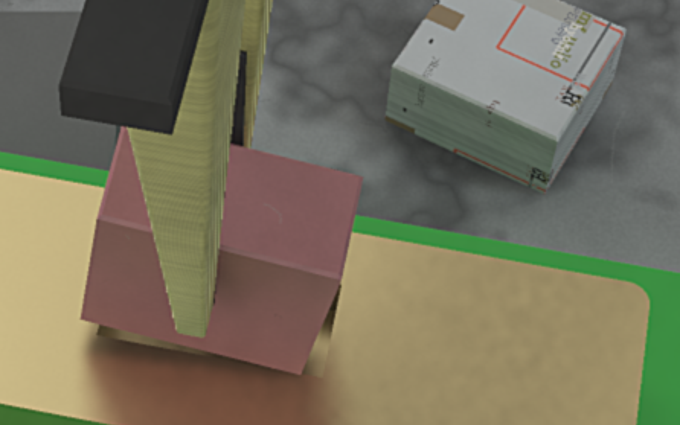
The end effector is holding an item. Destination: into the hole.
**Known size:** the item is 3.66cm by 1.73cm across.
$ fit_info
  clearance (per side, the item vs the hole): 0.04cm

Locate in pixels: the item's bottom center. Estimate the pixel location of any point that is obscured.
(201, 300)
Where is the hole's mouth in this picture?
(220, 309)
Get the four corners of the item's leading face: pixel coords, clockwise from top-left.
(107, 230), (316, 283), (297, 372), (84, 318)
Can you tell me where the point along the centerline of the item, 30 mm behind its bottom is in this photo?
(224, 223)
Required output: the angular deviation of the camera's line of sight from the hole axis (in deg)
31°
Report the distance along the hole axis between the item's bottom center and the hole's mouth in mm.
3.6 mm
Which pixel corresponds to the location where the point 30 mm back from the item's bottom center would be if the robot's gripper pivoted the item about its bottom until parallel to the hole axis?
(202, 196)
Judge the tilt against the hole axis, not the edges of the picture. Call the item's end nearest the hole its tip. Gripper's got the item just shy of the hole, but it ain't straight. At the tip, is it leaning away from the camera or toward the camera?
Away
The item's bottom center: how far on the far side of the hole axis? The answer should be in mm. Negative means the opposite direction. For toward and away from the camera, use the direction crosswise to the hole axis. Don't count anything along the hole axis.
-0.6
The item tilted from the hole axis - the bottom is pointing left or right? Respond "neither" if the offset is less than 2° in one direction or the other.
left
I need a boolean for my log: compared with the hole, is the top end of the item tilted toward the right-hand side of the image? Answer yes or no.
yes
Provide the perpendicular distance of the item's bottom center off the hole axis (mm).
3.1 mm
